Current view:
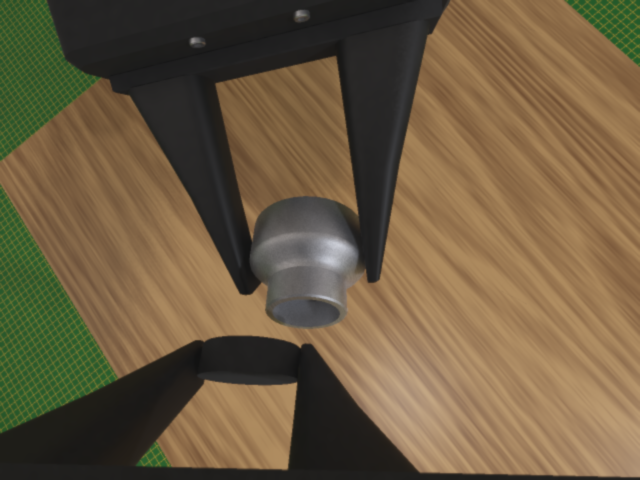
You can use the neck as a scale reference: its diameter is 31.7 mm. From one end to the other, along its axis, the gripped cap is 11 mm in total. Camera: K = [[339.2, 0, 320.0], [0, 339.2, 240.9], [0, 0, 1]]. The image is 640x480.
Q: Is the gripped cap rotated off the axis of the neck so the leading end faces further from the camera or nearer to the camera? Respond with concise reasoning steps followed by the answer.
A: Leading end at (253, 347)
10 mm back along its center line: (249, 375)
If it were straight, that would be at (249, 375)
The difference has a component of 0.8 px further from the camera
At about 0.73 px/mm, that's 0.8 / 0.73 = 1.1 mm
Its tail end leans asin(1.1 / 10) = 6° that way, so its leading end points nearer to the camera
Answer: nearer
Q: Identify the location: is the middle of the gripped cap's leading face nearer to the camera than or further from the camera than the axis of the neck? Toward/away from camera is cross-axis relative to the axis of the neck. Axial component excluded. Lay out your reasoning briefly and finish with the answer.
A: Leading end at (253, 347), neck at (306, 314)
Gap along the axis ≈ 12.0 mm
Pushed straight on, it lands at (256, 316)
Its miss has a component of 5.7 px further from the camera
Scale that way ≈ 1.03 px/mm
Offset = 5.7 / 1.03 = 5.5 mm
Answer: further
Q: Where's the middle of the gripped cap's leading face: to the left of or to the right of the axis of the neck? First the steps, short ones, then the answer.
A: Leading end at (253, 347), neck at (306, 314)
Gap along the axis ≈ 12.0 mm
Pushed straight on, it lands at (256, 316)
Its miss has a component of 49.0 px to the left
Scale that way ≈ 2.58 px/mm
Offset = 49.0 / 2.58 = 19.0 mm
Answer: left
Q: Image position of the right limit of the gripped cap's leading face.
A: (300, 349)
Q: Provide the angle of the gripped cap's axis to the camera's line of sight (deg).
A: 78°
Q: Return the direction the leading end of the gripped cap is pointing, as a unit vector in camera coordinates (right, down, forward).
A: [0.02, -0.87, 0.49]
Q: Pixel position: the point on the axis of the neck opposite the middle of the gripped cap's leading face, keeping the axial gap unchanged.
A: (305, 345)
